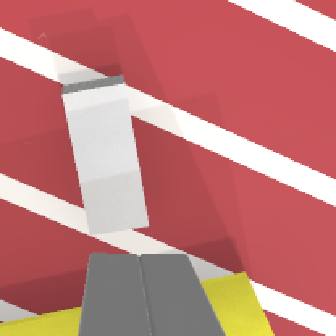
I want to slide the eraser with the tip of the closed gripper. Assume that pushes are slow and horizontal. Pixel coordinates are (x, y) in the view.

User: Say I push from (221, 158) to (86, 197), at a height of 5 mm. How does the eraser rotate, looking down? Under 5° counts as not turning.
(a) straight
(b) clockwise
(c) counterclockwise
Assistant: b
